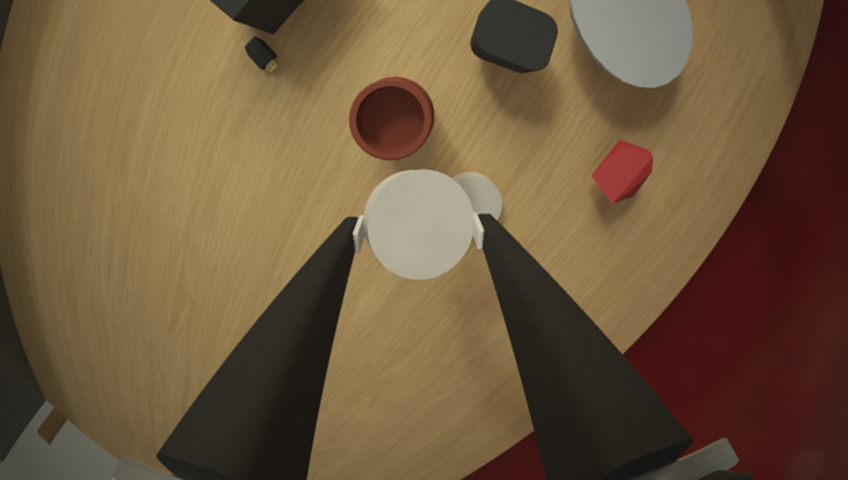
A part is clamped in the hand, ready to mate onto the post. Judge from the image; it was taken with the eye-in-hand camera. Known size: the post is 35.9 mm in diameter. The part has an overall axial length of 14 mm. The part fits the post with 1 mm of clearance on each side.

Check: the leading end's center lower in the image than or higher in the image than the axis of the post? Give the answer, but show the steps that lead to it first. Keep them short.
Leading end at (413, 221), post at (389, 119)
Gap along the axis ≈ 17.1 mm
Pushed straight on, it lands at (413, 207)
Its miss has a component of 88.6 px down in the image
Scale that way ≈ 2.22 px/mm
Offset = 88.6 / 2.22 = 39.9 mm
=> Lower

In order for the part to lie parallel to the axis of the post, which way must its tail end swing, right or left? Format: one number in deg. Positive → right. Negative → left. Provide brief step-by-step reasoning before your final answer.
Leading end at (413, 221)
10 mm back along its center line: (420, 224)
If it were straight, that would be at (413, 230)
The difference has a component of 7.2 px right
At about 2.63 px/mm, that's 7.2 / 2.63 = 2.7 mm
Its tail end leans asin(2.7 / 10) = 16° that way, so its leading end points left
=> -16

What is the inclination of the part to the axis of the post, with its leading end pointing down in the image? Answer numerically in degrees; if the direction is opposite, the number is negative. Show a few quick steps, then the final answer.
Leading end at (413, 221)
10 mm back along its center line: (420, 224)
If it were straight, that would be at (413, 230)
The difference has a component of 5.3 px up in the image
At about 2.44 px/mm, that's 5.3 / 2.44 = 2.2 mm
Its tail end leans asin(2.2 / 10) = 13° that way, so its leading end points down in the image
=> 13

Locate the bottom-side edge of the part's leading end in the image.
(417, 269)

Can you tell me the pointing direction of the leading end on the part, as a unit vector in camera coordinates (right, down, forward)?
[-0.30, -0.18, 0.94]

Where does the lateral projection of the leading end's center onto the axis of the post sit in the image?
(386, 122)

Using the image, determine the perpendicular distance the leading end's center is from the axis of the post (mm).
41.1 mm
